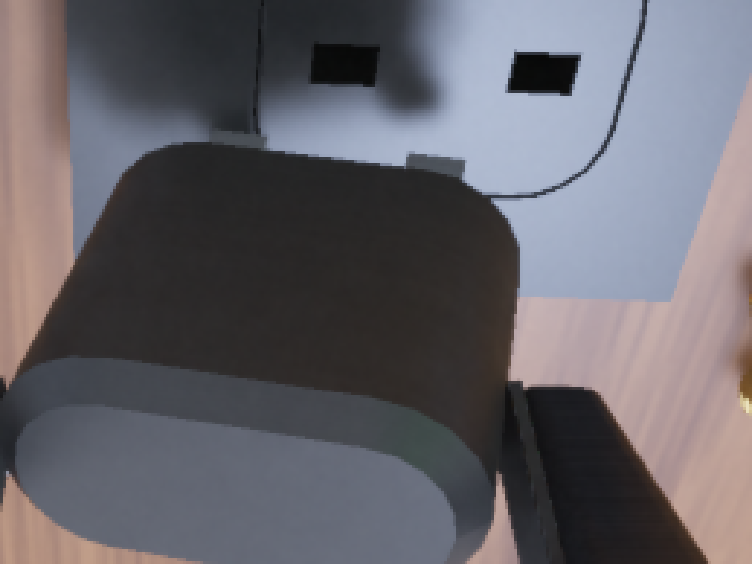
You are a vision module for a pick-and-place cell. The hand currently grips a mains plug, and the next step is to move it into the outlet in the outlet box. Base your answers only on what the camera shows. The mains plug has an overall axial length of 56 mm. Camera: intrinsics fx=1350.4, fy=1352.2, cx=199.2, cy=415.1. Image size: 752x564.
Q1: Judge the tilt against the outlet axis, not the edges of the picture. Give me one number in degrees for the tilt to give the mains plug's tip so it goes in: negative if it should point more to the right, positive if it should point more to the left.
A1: +11.7°
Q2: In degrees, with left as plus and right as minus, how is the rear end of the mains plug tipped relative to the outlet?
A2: +11.7°
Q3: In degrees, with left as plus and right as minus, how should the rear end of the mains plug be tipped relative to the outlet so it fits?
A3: -11.7°
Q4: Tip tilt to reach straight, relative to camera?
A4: 4.5° toward the camera.
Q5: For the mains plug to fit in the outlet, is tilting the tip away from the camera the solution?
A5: No
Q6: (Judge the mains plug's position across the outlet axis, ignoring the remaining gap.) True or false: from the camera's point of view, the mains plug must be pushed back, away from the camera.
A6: False
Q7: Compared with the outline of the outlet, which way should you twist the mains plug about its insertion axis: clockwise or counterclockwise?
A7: Twist it clockwise.
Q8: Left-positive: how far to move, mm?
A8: -13.0 mm
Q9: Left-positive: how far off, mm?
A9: 13.0 mm
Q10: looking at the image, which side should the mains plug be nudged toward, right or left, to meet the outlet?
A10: right
